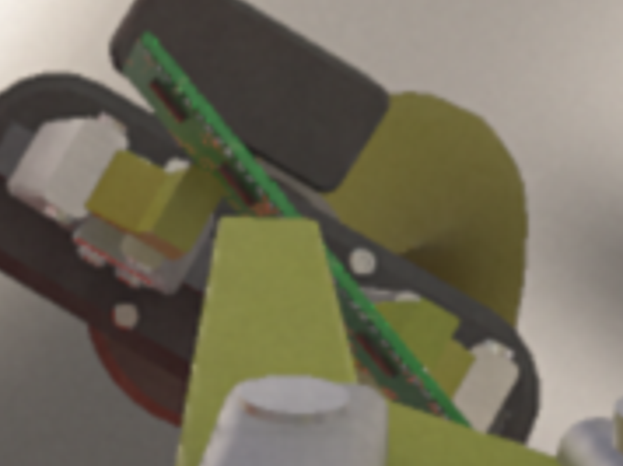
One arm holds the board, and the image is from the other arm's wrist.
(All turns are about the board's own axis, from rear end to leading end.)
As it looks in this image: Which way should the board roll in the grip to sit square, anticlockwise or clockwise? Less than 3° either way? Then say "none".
anticlockwise
